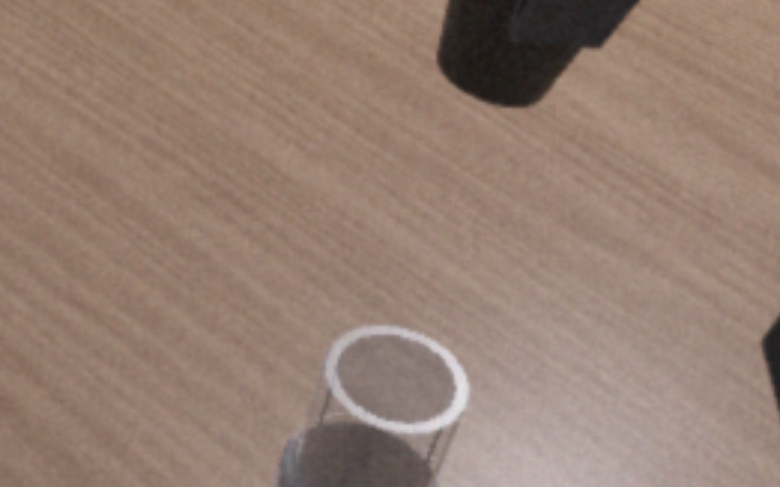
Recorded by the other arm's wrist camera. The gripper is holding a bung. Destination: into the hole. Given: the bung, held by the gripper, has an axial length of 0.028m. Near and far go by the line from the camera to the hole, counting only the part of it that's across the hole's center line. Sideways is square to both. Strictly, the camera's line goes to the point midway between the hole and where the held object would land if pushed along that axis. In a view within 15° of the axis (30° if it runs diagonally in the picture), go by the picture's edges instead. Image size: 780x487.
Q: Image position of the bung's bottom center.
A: (491, 72)
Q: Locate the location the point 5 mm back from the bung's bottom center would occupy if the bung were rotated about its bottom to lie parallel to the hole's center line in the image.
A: (499, 48)
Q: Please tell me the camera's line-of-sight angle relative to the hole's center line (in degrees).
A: 45°
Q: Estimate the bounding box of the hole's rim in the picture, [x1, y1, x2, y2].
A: [336, 333, 456, 423]
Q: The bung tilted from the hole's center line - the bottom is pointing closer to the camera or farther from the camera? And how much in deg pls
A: closer, 3°
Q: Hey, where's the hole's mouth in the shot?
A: (396, 377)
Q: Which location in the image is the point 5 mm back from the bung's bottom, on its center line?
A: (502, 48)
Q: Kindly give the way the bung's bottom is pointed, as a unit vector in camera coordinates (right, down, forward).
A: [-0.19, 0.68, 0.71]
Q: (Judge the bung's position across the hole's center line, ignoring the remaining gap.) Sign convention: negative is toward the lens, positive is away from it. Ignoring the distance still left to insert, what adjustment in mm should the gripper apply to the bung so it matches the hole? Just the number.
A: 3.7
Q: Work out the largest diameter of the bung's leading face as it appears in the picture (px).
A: 116 px
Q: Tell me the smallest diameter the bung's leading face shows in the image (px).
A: 60 px
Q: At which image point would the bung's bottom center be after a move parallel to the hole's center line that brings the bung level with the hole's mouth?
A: (382, 386)
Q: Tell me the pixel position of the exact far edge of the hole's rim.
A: (410, 338)
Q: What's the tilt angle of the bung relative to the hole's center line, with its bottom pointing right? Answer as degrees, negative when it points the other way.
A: -5
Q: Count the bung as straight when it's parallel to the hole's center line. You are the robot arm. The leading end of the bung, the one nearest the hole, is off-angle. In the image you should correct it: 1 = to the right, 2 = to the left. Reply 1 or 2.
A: 1
